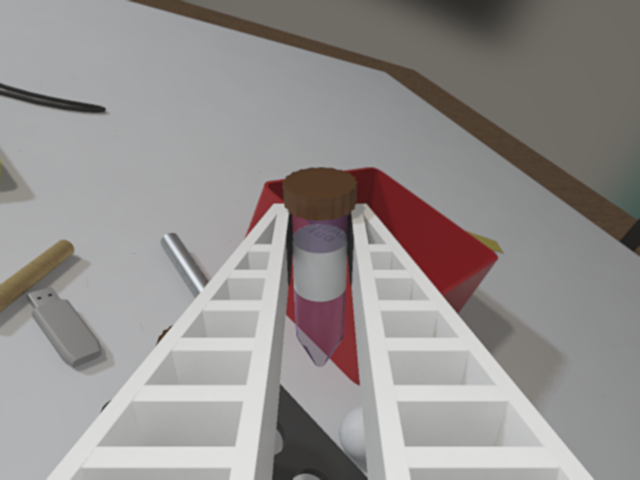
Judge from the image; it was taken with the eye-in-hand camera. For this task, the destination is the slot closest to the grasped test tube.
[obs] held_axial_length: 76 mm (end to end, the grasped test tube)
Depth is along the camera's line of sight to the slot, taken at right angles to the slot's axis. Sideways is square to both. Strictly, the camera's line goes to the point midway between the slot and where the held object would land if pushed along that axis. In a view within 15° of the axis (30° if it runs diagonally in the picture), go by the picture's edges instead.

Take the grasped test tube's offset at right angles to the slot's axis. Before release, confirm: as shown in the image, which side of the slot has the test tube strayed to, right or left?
Right
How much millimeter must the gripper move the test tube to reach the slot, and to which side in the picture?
5.2 mm to the left
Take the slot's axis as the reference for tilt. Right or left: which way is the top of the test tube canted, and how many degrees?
Left, 20 degrees
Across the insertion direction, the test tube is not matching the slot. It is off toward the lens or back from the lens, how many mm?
Back from the lens, 7.2 mm.
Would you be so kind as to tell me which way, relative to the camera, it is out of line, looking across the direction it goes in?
Away from the camera
